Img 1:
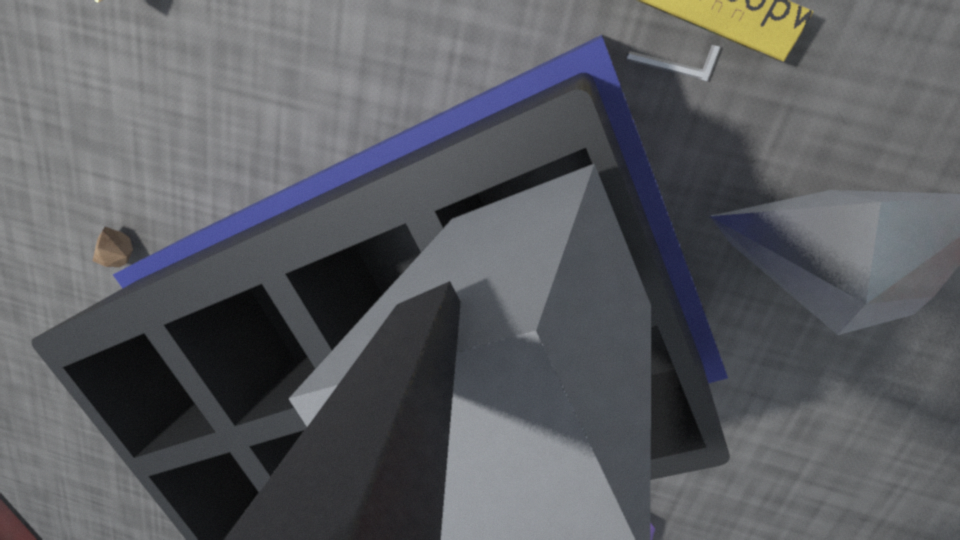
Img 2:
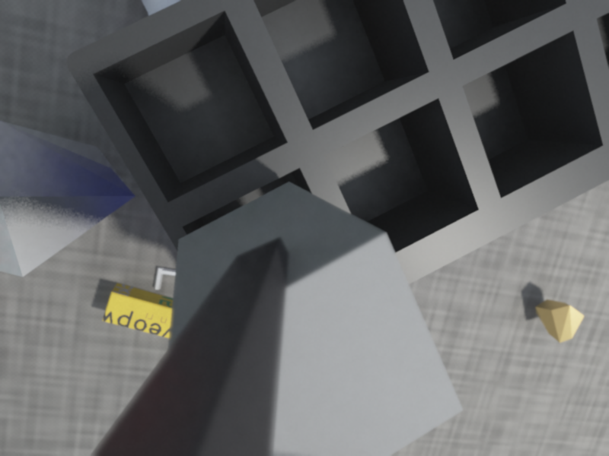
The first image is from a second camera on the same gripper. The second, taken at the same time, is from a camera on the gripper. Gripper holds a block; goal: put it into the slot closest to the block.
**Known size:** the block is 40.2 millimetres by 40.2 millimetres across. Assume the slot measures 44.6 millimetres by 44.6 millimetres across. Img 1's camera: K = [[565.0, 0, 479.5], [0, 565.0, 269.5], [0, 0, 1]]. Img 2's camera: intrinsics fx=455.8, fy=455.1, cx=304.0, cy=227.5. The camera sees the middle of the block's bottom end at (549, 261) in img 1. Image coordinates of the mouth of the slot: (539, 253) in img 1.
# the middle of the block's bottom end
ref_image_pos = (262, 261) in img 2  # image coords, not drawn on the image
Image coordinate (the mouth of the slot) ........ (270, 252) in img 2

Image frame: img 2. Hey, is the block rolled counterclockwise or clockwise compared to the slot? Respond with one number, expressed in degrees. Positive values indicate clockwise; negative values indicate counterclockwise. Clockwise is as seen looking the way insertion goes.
0
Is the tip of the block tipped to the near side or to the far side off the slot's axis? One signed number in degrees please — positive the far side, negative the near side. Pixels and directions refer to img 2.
1
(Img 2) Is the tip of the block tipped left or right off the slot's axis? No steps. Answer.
Left
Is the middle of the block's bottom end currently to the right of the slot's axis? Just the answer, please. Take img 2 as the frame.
No
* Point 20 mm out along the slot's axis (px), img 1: (531, 283)
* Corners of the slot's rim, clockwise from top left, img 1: (434, 211), (585, 147), (646, 296), (500, 342)
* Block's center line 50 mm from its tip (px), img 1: (507, 369)
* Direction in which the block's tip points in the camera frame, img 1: [0.26, -0.42, 0.87]
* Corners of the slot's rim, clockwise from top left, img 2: (182, 226), (299, 167), (351, 275), (243, 331)
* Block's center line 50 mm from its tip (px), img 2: (295, 320)
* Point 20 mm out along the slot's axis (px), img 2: (276, 270)
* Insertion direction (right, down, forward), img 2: [-0.17, -0.24, 0.96]
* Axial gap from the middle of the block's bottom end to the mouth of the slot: 7.3 mm
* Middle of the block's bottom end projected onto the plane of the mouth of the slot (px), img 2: (260, 255)
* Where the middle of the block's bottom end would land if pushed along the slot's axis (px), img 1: (552, 251)
